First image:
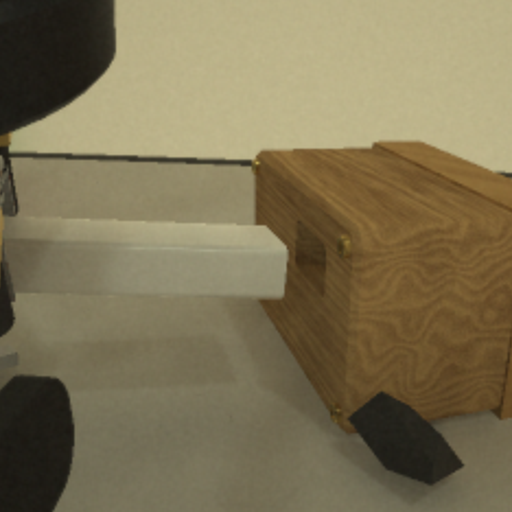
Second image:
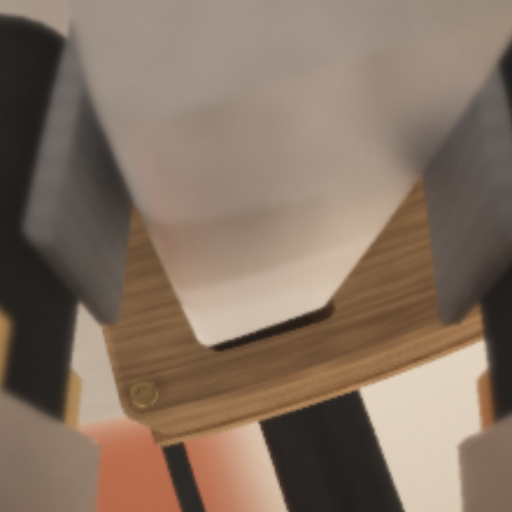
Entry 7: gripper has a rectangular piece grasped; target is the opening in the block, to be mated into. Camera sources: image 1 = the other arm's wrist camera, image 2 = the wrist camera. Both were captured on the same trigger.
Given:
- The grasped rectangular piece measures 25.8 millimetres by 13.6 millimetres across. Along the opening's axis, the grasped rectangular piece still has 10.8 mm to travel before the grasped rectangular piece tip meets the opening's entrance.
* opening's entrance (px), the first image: (309, 256)
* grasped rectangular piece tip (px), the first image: (273, 260)
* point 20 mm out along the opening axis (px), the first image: (237, 261)
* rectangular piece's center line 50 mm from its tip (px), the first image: (82, 255)
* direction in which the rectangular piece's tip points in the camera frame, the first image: [0.94, 0.04, 0.34]
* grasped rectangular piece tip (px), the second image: (254, 294)
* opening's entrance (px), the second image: (263, 302)
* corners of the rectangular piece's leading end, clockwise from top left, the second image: (178, 282), (305, 240), (331, 303), (200, 348)
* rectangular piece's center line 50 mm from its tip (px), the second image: (265, 220)
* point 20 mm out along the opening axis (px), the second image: (264, 275)
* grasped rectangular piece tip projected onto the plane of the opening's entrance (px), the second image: (254, 307)
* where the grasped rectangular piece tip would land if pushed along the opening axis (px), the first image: (311, 257)
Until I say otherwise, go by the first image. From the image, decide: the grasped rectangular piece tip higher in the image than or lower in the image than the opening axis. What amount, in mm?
lower, 0.3 mm
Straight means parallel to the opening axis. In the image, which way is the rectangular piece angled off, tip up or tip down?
Tip down
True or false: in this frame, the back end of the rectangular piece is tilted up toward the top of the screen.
True
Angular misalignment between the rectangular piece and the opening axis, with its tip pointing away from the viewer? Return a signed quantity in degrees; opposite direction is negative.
1.3
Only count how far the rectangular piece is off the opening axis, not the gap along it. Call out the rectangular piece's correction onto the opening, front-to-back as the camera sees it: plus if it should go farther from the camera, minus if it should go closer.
+2.0 mm
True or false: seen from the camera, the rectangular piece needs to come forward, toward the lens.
False
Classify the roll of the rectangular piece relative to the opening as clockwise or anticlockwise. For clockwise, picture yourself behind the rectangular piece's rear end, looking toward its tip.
anticlockwise
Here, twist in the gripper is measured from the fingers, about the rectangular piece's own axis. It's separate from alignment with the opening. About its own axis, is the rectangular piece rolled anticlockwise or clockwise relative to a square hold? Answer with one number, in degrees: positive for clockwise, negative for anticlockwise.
-20.4
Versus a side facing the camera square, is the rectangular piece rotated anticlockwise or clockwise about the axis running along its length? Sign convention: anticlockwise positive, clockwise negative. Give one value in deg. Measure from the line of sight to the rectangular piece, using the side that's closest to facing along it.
-16.0
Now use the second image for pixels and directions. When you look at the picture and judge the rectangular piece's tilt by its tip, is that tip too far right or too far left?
The tip is too far left.
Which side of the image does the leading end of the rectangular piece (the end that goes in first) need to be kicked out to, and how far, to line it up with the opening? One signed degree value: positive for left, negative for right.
-2.0°
